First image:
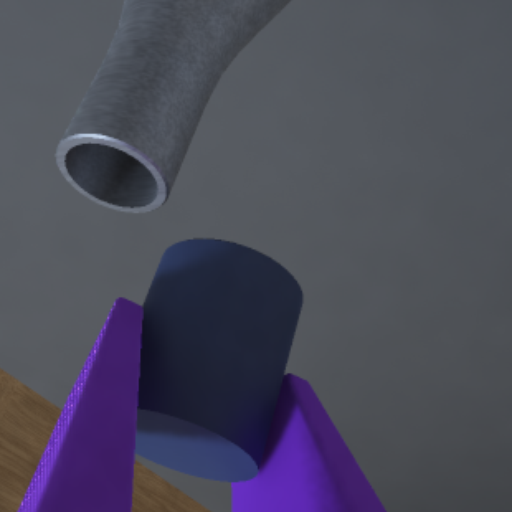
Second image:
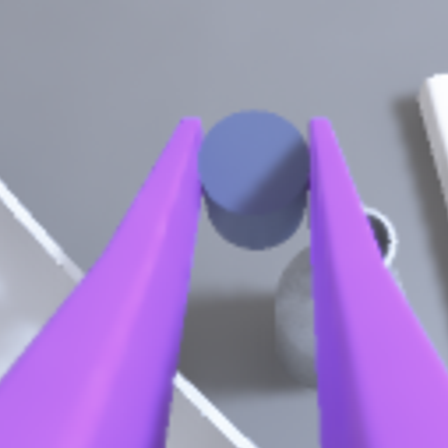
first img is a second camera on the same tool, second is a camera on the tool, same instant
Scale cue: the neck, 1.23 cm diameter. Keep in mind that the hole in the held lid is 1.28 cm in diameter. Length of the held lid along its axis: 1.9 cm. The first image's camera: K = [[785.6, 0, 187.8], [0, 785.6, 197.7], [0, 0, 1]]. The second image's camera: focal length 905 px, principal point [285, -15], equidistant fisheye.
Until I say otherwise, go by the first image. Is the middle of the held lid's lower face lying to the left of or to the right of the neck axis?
Right
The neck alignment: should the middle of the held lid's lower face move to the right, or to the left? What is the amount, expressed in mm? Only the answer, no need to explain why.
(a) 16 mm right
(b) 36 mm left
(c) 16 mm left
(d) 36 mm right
c
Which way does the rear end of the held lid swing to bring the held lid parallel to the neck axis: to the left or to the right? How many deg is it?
0.0°
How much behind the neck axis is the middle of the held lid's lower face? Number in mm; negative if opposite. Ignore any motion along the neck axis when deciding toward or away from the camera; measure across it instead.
+8
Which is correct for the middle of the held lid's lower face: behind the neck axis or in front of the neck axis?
Behind
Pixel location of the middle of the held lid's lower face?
[231, 280]
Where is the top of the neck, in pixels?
[111, 176]
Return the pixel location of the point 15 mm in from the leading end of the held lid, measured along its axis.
[189, 408]
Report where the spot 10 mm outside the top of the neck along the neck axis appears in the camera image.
[73, 258]
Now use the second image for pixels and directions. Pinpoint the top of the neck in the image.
[359, 241]
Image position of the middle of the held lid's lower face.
[256, 202]
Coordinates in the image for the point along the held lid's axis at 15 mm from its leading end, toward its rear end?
[254, 171]
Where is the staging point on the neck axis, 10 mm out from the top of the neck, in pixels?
[365, 223]
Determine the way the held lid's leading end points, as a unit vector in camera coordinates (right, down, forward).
[-0.01, 0.52, 0.85]
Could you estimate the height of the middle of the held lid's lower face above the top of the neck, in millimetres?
2 mm
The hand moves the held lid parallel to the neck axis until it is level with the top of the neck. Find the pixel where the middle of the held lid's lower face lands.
[256, 206]
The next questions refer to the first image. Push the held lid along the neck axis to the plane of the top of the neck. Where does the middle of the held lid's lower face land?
[235, 267]
